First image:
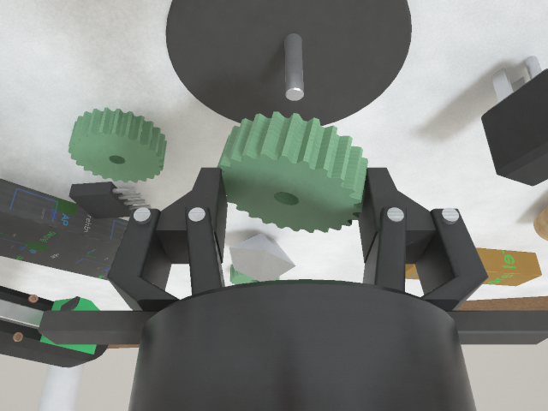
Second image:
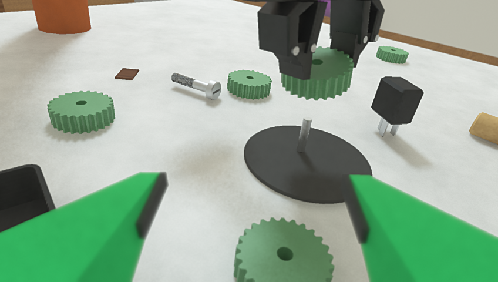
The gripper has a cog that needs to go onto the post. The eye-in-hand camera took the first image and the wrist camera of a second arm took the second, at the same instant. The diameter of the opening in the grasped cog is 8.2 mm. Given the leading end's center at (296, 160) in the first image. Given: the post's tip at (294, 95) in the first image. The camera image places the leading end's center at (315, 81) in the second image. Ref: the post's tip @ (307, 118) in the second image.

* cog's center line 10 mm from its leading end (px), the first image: (289, 186)
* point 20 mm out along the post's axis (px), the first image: (295, 140)
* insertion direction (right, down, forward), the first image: [0.00, -0.89, 0.46]
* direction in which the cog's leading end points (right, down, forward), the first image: [0.24, -0.87, 0.44]
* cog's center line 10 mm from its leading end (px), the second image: (316, 68)
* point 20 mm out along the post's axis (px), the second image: (313, 93)
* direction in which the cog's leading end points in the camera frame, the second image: [0.07, 0.74, 0.67]
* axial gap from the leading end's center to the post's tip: 29.1 mm
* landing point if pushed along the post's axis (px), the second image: (306, 118)
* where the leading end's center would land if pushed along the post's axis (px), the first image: (294, 93)

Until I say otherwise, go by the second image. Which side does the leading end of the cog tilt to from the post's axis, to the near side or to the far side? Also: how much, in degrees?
far side, 11.7 degrees

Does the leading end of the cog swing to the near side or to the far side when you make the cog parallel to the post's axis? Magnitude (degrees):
near side, 11.7 degrees

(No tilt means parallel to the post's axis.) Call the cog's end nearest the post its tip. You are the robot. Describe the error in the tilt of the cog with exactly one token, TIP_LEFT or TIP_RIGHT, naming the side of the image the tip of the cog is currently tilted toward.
TIP_RIGHT

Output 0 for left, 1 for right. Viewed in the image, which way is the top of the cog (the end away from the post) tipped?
0

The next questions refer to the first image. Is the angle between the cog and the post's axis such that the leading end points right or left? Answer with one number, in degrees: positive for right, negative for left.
13.9

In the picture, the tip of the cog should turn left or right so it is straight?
left
